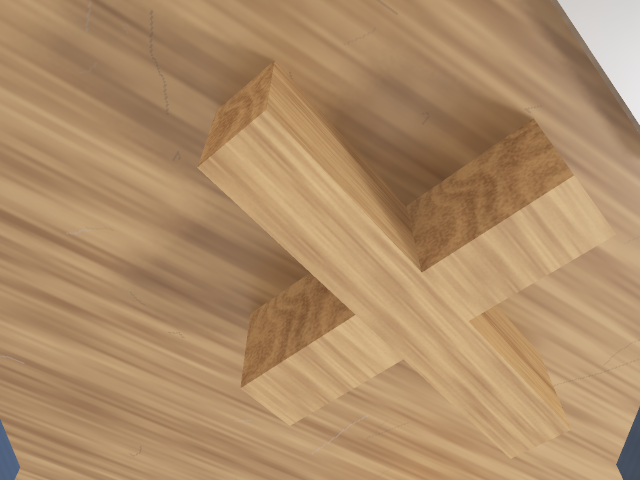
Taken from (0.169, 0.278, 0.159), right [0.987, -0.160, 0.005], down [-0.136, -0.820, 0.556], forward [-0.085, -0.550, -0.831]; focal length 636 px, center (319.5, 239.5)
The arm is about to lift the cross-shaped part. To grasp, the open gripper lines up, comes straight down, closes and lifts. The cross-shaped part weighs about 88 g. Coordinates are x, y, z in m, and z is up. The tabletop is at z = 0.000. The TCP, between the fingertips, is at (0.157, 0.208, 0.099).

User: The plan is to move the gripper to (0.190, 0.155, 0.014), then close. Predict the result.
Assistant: A finger hits the cross-shaped part on the way in.

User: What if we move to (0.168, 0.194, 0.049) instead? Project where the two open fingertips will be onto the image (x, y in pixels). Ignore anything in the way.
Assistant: (170, 278) and (579, 276)

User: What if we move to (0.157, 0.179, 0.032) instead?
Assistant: (161, 287) and (509, 286)
